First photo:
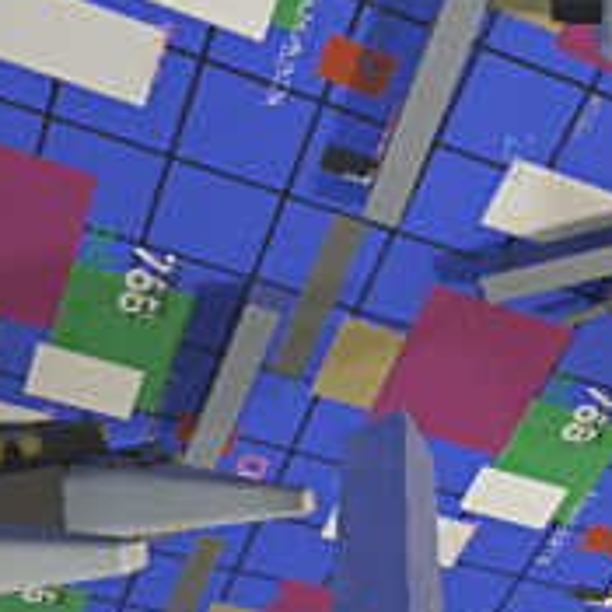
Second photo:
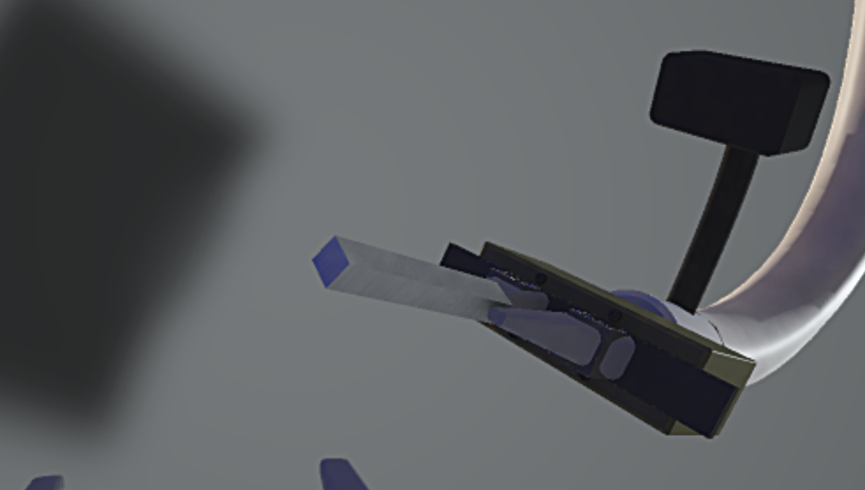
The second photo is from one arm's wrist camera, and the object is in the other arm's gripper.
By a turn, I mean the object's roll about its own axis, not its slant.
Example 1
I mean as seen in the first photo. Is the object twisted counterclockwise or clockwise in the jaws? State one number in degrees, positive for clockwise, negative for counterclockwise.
-26

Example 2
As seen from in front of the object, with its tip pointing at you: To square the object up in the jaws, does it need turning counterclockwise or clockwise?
Counterclockwise

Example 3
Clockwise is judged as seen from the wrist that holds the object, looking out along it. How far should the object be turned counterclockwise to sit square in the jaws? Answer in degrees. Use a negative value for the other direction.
-26

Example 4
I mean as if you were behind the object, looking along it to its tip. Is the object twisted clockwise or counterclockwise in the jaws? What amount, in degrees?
Counterclockwise, 26 degrees

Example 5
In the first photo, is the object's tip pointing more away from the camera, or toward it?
Away
